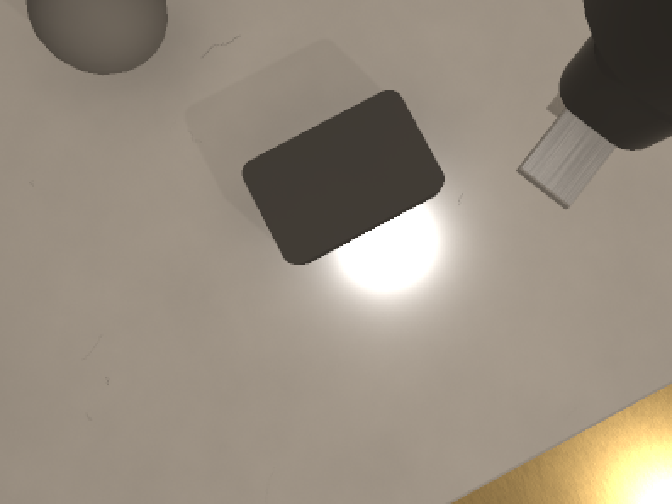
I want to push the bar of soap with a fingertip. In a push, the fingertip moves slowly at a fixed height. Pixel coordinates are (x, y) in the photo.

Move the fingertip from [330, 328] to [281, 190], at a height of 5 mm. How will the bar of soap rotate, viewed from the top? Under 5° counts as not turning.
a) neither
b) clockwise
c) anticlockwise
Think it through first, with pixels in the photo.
In the photo, it goes mostly up.
The center of mass is at [345, 179].
The push's line passes left of the center of mass.
Pushing up, left of the center of mass, turns it clockwise.
Answer: b
